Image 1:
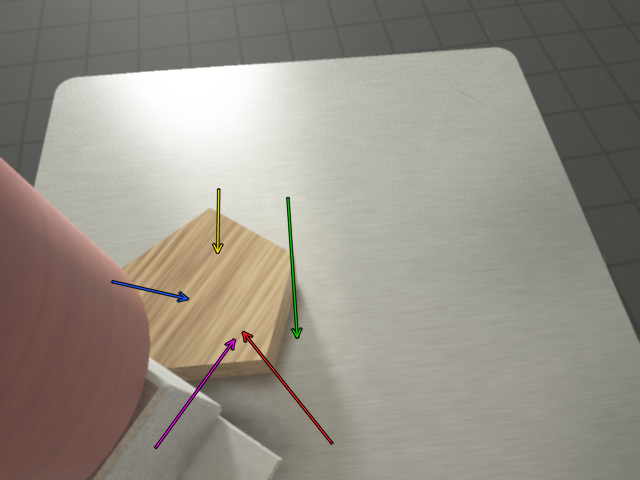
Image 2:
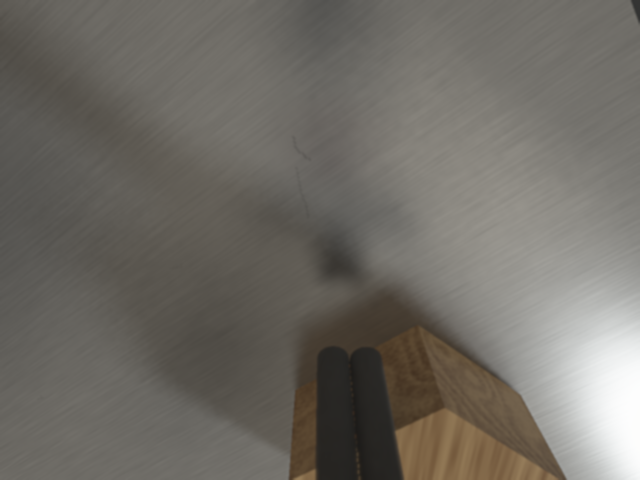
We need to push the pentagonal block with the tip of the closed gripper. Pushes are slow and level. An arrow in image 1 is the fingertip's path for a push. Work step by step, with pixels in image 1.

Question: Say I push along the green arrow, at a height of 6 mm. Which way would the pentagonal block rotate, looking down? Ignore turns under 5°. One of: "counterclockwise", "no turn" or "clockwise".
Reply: Center of mass: [216, 299]
Path: [287, 198] to [297, 337]
Looking along the push, its line passes 39 mm left of the center of mass.
Pushing on the left turns it clockwise.
Answer: clockwise
